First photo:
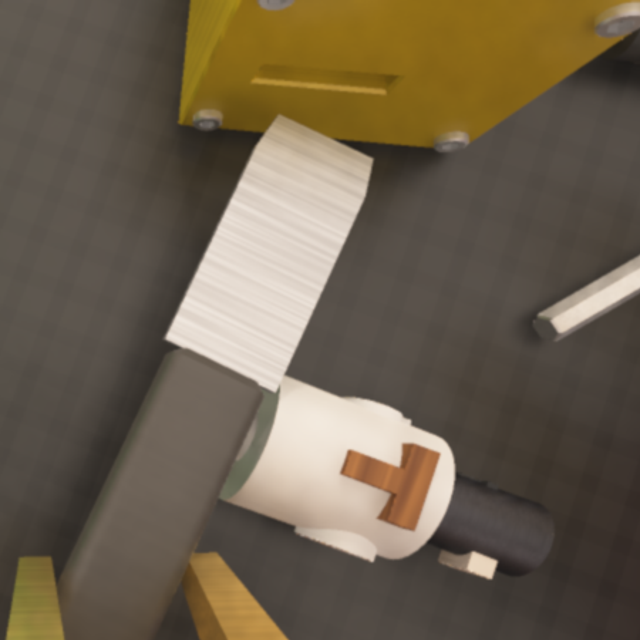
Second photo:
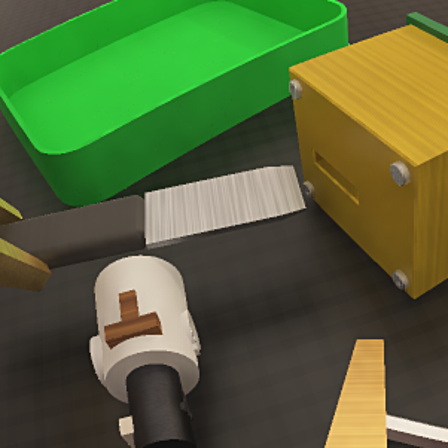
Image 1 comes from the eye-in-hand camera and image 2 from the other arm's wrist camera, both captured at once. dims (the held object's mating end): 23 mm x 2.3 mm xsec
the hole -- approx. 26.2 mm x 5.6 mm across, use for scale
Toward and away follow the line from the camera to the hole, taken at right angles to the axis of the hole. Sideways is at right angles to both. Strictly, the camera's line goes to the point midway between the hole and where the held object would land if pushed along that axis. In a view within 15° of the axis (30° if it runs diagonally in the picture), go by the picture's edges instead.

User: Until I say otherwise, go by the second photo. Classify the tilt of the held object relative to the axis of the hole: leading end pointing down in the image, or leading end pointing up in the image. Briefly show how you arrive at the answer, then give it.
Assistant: Leading end at [299, 187]
50 mm back along its center line: [146, 219]
If it were straight, that would be at [156, 257]
The difference has a component of 39.2 px up in the image
At about 3.28 px/mm, that's 39.2 / 3.28 = 12.0 mm
Its tail end leans asin(12.0 / 50) = 14° that way, so its leading end points down in the image
Final answer: Down
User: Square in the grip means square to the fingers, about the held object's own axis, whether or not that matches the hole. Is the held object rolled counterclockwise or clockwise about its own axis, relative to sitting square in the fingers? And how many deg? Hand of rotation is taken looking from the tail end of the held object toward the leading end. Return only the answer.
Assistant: 0°
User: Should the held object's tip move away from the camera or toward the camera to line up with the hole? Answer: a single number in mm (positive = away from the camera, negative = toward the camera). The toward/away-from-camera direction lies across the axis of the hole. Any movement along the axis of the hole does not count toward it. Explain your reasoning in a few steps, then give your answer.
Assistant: The second photo: leading end at [299, 187], hole at [334, 175]
The first photo: leading end at [324, 137], hole at [325, 79]
Let g be the gap along the axis, d the offset away from the second photo's camera, and s the offset downward in the second photo
s ≈ -1.5 mm
In the second photo it looks 11.7 mm out along the axis: 0.92 g + 0.38 d = 11.7
In the first photo it looks 0.6 mm across the axis (right is positive): -0.93 d + 0.37 s = 0.6
Solving: g = 13.2 mm, d = -1.2 mm
Final answer: 1.2
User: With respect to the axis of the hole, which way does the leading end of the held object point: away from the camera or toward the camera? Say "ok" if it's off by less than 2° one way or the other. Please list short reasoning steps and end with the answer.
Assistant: If it were straight, the held object would be seen about 71° from end-on
It's seen about 85° from end-on
Its tail end leans 85 - 71 = 14° away from the camera, so its leading end points toward the camera
Final answer: Toward
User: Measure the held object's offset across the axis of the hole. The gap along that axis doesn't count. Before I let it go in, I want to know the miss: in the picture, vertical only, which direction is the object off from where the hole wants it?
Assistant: Up
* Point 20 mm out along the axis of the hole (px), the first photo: [318, 175]
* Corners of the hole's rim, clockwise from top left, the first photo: [264, 66], [400, 77], [385, 92], [255, 81]
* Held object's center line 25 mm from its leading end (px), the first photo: [272, 249]
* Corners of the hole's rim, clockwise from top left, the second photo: [312, 150], [356, 189], [357, 203], [314, 162]
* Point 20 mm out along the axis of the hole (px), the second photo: [281, 201]
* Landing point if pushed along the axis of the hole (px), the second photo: [333, 170]
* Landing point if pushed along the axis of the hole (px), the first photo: [329, 74]
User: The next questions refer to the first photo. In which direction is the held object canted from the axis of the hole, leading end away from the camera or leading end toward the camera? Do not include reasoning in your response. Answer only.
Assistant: Away
